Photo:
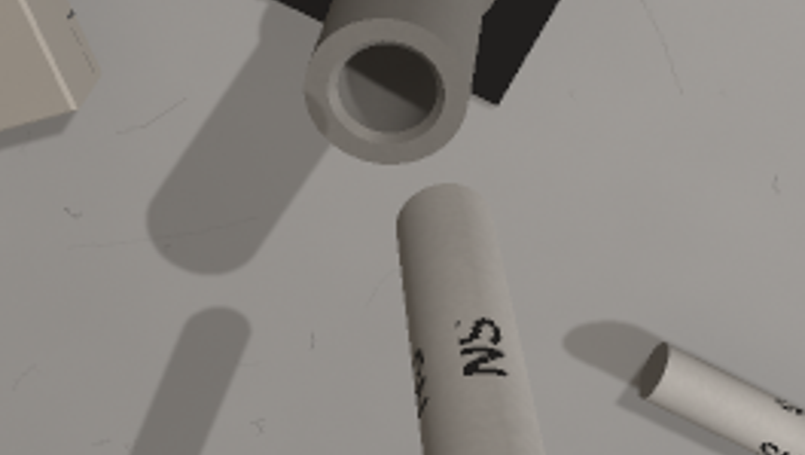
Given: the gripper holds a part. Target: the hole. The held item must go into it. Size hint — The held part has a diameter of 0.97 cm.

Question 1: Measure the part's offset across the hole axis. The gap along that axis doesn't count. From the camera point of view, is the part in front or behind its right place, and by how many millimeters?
Behind, 7 mm
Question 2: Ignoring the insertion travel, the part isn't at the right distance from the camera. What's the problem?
It's too far from the camera.
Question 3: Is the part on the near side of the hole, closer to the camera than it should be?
No
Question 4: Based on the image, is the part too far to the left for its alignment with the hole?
No
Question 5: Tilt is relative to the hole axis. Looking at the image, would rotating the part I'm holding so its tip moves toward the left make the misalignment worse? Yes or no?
Yes
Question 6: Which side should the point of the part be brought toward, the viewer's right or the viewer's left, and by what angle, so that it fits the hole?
The viewer's right, 11°
